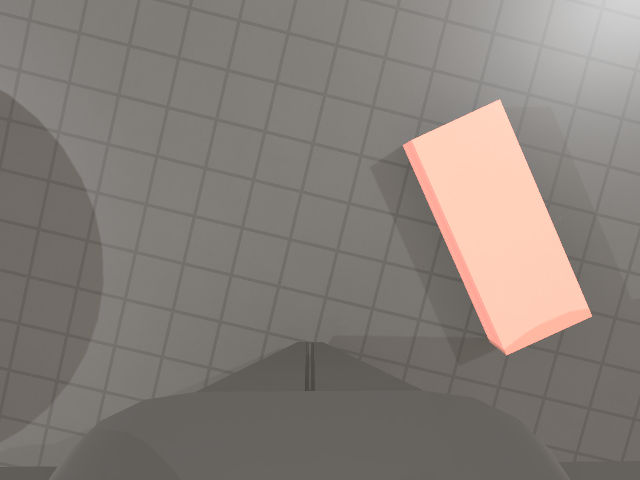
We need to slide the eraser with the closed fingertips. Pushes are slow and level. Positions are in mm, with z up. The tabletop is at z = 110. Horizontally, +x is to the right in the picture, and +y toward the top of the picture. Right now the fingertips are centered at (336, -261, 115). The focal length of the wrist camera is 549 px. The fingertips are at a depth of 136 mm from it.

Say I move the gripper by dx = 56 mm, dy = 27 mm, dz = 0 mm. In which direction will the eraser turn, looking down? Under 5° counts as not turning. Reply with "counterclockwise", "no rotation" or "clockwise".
counterclockwise

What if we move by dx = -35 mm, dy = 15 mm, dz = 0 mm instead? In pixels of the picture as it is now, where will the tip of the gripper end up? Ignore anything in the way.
(167, 310)

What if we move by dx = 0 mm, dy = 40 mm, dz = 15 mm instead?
(309, 206)
